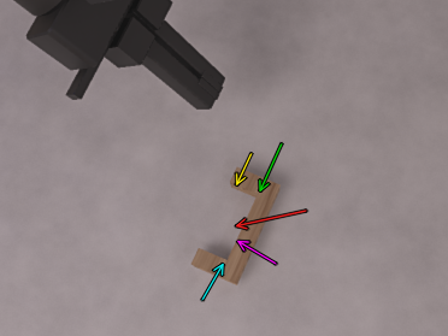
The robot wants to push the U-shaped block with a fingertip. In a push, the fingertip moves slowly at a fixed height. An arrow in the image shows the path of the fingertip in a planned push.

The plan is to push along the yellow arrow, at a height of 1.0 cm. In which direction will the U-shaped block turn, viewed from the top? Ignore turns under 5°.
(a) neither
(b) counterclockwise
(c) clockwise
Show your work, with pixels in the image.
The push goes from (251, 153) to (236, 184).
In the image, it goes mostly down.
The center of mass is at (243, 228).
The push's line passes left of the center of mass.
Pushing down, left of the center of mass, turns it counterclockwise.
Answer: b
